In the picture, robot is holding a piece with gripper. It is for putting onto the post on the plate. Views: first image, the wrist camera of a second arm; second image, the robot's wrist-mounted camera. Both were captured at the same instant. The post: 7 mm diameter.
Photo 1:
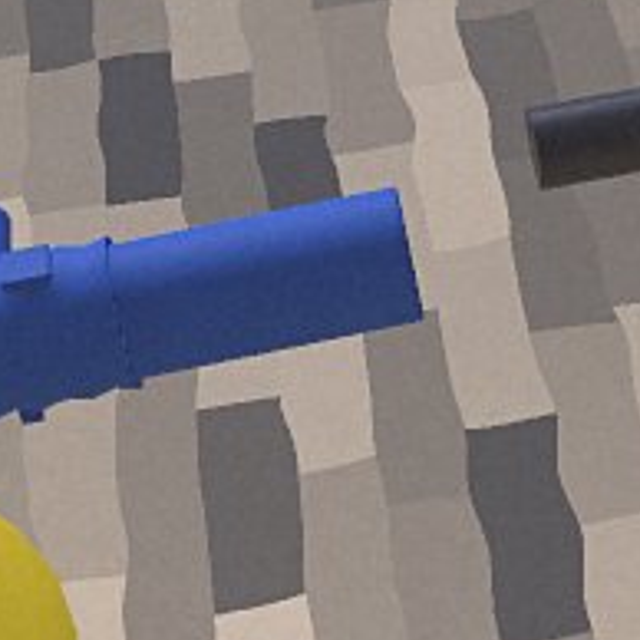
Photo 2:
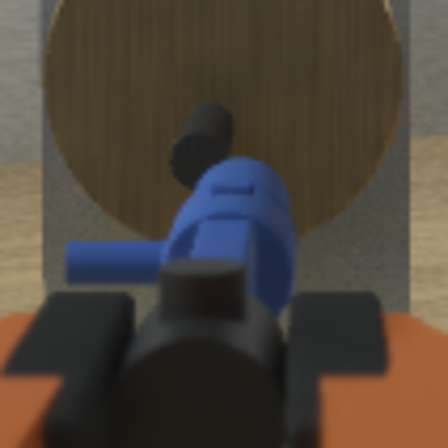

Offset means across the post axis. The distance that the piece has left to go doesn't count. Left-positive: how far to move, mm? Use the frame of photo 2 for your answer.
5.4 mm

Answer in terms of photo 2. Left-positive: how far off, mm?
-5.4 mm

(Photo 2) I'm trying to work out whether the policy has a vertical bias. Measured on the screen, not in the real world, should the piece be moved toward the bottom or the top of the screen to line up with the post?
Top

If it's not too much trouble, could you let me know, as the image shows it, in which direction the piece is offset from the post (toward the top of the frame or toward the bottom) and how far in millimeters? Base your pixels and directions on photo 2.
Toward the bottom of the frame, 4.1 mm

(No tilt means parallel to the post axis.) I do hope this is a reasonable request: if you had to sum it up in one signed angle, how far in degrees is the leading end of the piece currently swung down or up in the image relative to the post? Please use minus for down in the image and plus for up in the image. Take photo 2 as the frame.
+2°
